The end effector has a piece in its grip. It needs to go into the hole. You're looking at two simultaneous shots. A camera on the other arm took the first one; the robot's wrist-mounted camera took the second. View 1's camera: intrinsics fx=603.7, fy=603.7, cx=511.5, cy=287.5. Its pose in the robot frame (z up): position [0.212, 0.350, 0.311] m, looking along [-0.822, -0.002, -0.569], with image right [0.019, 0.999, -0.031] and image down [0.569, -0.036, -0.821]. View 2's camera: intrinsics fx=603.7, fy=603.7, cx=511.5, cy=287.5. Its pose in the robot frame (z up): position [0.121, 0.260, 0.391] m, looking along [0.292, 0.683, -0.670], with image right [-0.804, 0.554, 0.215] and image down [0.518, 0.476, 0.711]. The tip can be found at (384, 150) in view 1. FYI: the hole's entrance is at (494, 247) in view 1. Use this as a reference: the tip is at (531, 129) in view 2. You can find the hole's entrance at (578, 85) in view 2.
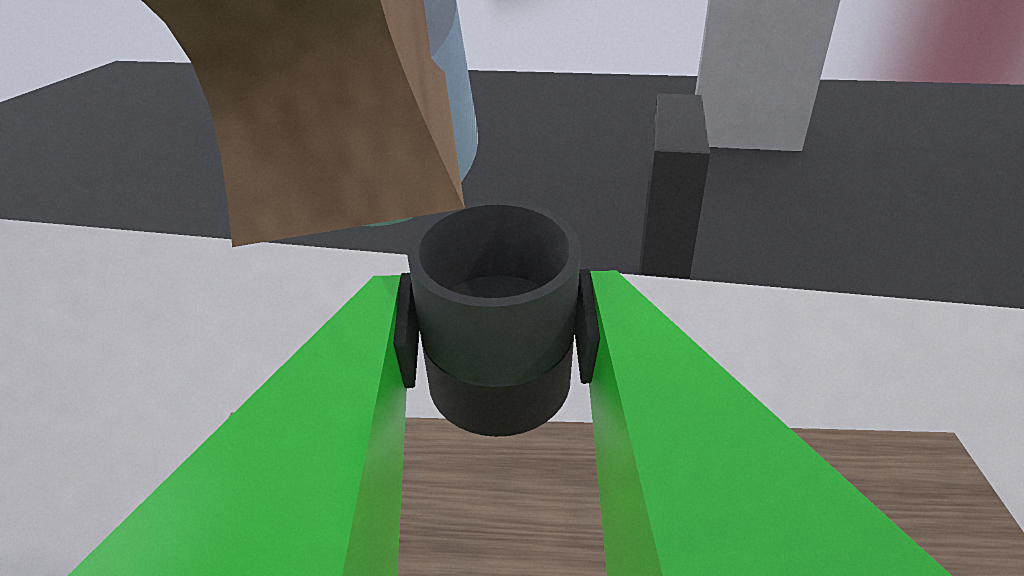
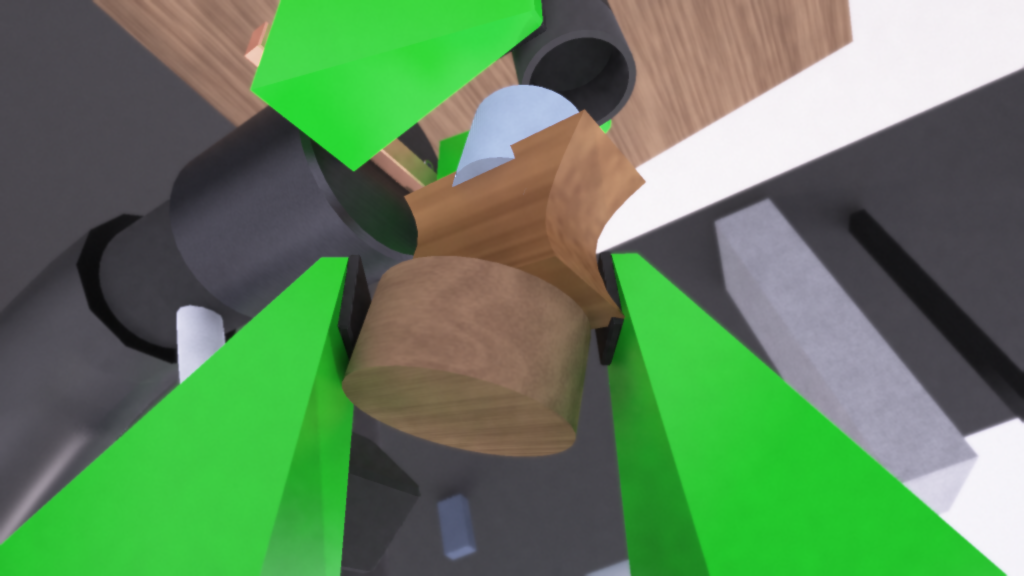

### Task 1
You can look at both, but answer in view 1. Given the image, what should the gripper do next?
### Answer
Swing the piece's rear end 6° right and 19° away from the camera, pivoting on its tip. Shift the piece 14.3 mm right and 7.9 mm away from the camera. Then push it straight in.
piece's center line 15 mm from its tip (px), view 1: (348, 55)
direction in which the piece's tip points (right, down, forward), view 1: [0.07, 0.47, 0.88]
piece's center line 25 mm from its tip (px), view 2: (507, 222)
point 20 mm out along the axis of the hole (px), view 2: (595, 136)
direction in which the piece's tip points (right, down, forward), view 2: [0.20, -0.84, 0.50]
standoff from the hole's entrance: 23.4 mm
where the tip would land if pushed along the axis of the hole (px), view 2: (517, 68)
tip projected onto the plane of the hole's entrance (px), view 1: (407, 287)

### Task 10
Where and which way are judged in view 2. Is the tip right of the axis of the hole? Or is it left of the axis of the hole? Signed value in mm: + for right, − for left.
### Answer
-13.0

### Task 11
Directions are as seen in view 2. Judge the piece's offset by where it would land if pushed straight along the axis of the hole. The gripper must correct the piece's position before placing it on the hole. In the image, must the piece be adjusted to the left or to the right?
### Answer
To the right
